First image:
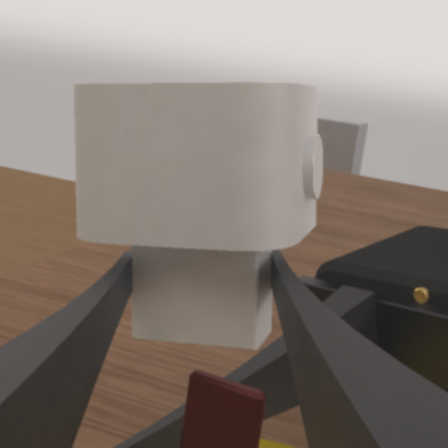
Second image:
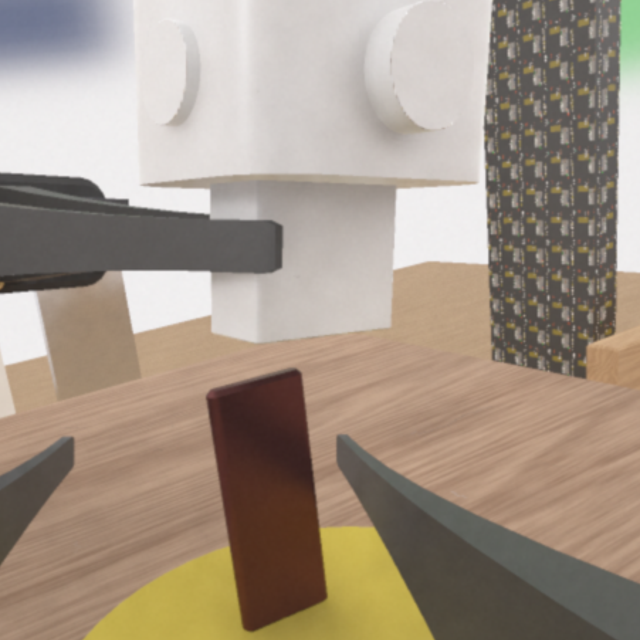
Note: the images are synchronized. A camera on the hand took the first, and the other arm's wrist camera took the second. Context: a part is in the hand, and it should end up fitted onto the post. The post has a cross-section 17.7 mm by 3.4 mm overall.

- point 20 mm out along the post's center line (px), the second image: (237, 259)
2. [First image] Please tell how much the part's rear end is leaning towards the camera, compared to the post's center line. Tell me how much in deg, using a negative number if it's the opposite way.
-3
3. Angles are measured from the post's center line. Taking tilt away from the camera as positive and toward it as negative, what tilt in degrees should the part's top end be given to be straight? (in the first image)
-3°
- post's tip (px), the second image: (254, 378)
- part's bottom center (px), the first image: (203, 334)
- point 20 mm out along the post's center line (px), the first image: (241, 289)
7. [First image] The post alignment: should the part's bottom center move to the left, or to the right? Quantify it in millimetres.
right, 6.6 mm
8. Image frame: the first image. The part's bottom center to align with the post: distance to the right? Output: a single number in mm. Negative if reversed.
6.6
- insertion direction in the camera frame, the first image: [-0.14, 0.98, 0.16]
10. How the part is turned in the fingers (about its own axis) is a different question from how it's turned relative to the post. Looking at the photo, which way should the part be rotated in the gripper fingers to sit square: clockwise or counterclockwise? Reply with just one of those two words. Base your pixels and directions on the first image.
counterclockwise
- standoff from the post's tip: 6.9 mm
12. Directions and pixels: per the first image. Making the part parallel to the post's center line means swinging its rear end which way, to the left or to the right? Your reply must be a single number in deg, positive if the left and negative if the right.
-8
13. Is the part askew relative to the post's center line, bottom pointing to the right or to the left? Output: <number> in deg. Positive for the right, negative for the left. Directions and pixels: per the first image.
8
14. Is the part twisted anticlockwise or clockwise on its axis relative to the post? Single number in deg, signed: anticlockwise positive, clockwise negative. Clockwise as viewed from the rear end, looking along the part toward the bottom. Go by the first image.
9
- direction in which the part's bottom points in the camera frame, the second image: [0.00, 0.98, 0.21]
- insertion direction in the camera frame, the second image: [0.13, 0.95, 0.27]
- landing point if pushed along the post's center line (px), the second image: (307, 370)
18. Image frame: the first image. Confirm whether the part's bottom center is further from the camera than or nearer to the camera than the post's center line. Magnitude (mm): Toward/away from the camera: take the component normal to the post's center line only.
further, 6.2 mm
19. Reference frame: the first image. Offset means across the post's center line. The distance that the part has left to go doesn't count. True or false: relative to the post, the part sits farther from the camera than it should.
True
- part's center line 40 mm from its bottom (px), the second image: (307, 70)
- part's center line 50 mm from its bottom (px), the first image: (201, 101)
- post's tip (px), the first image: (227, 381)
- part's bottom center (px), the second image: (302, 330)
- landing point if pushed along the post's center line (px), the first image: (198, 364)
